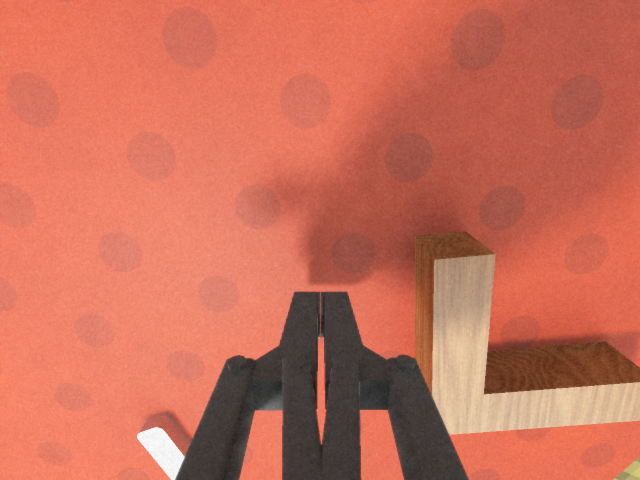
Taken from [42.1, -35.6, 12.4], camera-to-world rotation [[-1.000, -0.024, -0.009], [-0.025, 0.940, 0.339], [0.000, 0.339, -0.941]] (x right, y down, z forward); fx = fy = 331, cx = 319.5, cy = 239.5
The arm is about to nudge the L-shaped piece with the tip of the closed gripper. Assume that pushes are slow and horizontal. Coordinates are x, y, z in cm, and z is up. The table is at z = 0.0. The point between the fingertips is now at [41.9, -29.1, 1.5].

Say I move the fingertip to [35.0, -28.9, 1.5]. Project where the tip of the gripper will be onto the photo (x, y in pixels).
[502, 312]

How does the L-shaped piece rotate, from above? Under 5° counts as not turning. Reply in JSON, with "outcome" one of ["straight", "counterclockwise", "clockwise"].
{"outcome": "clockwise"}

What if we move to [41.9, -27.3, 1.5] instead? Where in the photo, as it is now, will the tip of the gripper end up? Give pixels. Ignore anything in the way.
[319, 342]

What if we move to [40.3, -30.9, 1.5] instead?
[366, 259]

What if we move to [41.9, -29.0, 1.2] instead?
[321, 301]

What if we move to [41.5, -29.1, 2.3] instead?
[330, 314]
